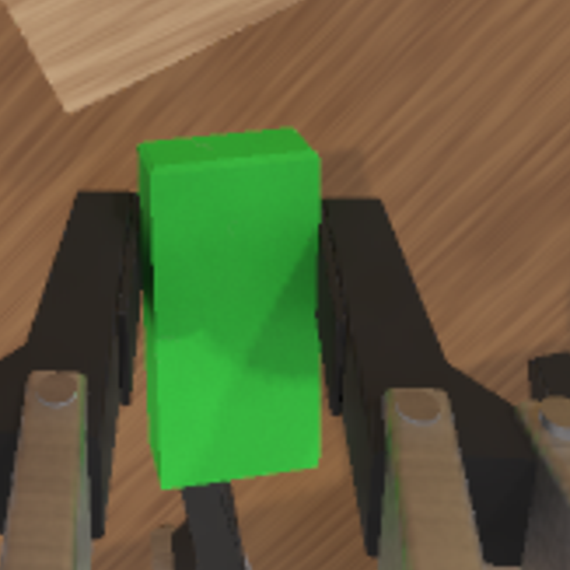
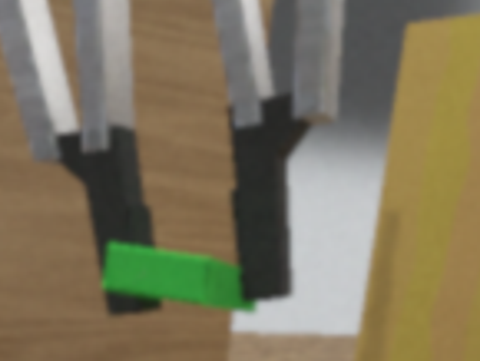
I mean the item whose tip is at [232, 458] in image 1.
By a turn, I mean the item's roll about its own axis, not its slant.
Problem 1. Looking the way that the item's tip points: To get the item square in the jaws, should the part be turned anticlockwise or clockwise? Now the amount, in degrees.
clockwise, 14°
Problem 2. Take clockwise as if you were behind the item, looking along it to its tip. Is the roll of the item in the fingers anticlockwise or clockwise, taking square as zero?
anticlockwise
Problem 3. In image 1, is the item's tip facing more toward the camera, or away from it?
away
